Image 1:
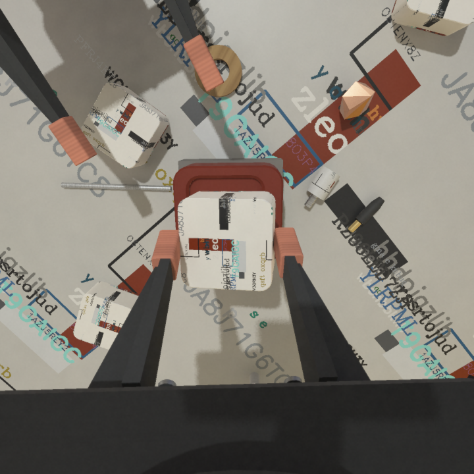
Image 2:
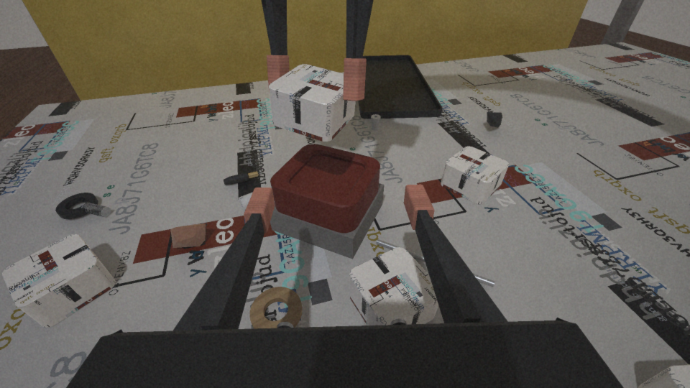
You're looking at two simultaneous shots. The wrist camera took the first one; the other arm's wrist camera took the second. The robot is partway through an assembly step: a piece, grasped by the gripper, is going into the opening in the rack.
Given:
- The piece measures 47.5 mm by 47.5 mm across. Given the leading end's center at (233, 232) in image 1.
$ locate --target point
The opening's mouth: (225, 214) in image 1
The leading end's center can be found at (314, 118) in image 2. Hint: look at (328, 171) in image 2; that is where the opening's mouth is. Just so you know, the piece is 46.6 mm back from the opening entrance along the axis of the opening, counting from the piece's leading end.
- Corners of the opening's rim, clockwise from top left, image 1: (187, 178), (262, 177), (261, 249), (191, 248)
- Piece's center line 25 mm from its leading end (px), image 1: (225, 244)
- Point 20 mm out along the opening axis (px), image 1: (223, 221)
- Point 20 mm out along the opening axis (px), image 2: (326, 151)
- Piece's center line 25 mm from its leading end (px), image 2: (314, 86)
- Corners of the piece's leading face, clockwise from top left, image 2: (269, 124), (303, 97), (356, 113), (328, 144)
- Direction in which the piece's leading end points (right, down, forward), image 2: [-0.07, 0.72, 0.69]
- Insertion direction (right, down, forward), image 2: [0.01, 0.76, 0.65]
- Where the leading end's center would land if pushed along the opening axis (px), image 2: (318, 169)
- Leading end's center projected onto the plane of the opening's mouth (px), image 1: (237, 214)
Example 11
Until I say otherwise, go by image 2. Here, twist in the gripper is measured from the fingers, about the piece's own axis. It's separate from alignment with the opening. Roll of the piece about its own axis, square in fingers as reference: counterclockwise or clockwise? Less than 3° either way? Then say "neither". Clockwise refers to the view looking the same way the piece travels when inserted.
neither
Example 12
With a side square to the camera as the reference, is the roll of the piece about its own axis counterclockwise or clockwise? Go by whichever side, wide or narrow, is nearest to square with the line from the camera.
Clockwise
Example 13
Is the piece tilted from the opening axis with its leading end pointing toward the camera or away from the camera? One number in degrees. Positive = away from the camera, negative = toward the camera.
4
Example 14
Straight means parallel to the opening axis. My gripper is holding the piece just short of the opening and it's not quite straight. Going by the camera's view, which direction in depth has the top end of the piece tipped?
Toward the camera
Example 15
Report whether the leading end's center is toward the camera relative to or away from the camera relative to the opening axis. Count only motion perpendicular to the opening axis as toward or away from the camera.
Away
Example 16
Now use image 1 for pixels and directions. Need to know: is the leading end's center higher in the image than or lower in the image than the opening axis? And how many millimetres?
Higher, 0.3 mm
